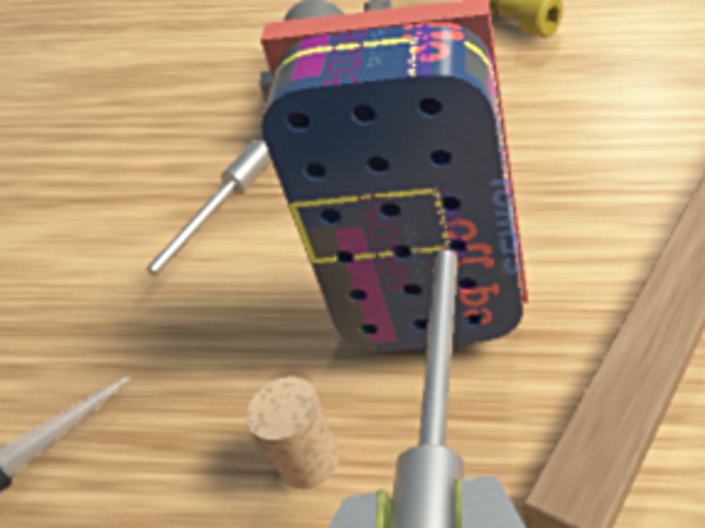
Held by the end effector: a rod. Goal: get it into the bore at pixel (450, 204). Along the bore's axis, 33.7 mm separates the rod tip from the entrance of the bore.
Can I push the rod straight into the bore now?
No. Tilt the rod's rear end 2° right, pivoting on its leading end. Move the rod 0.6 mm right and 17.6 mm to the far side. Then slide it straight in.
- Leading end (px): (446, 258)
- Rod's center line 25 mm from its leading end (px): (438, 363)
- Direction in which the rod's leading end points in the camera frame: [0.01, -0.64, 0.77]
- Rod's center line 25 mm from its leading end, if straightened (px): (443, 366)
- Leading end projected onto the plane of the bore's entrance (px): (448, 146)
